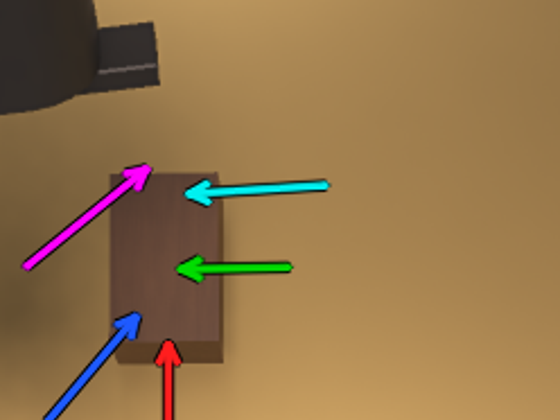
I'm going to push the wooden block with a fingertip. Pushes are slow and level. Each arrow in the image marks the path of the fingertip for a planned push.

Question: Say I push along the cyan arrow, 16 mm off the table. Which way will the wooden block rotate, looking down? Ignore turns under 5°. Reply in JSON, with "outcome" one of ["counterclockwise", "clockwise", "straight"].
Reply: {"outcome": "counterclockwise"}
